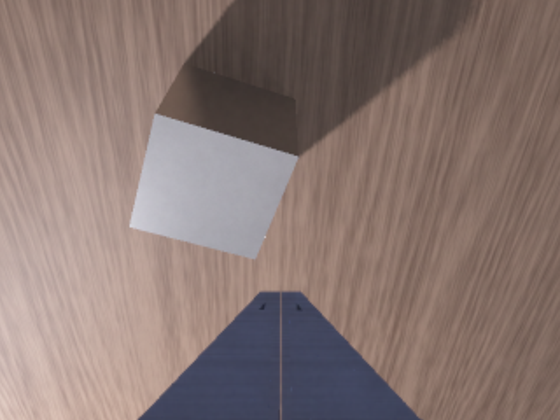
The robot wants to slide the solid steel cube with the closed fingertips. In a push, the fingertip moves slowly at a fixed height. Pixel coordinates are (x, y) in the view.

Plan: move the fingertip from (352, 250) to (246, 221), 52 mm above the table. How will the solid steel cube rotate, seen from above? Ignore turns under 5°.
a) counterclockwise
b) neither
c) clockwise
c
